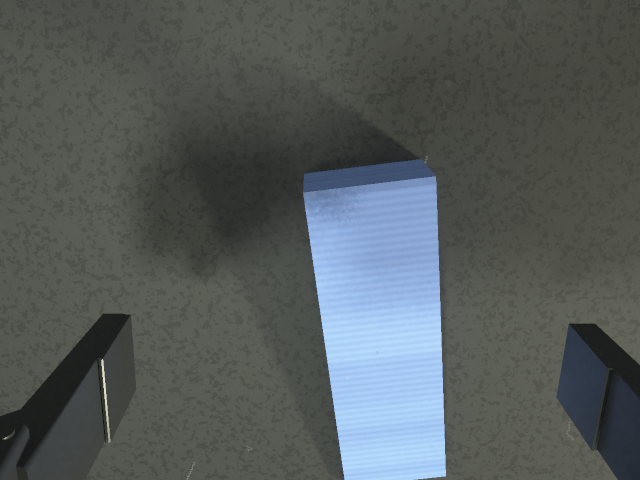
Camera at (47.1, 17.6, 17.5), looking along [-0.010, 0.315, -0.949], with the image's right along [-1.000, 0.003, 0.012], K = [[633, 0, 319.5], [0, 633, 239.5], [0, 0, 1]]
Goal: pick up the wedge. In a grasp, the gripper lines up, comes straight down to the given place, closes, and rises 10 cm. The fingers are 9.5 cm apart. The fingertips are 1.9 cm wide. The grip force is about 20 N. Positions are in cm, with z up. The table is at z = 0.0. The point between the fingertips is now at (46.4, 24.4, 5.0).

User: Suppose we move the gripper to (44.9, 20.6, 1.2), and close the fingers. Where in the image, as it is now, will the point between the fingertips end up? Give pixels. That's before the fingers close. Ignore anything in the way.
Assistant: (397, 154)

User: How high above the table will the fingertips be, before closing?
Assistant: 1.2 cm

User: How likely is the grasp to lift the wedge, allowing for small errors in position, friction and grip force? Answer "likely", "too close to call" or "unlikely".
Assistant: too close to call

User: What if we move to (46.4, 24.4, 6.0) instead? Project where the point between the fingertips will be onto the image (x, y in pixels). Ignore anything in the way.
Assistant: (352, 382)

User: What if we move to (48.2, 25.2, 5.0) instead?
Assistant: (267, 386)

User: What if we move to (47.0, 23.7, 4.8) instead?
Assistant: (321, 321)
